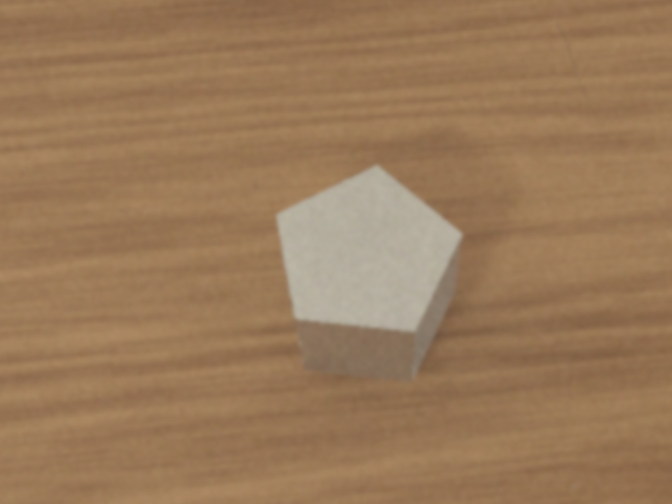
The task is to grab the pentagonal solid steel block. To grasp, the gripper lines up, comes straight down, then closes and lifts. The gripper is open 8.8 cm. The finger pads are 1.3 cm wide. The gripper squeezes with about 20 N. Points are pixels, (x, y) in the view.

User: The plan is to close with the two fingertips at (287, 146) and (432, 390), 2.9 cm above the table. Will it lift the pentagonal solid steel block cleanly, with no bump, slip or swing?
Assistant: Yes.
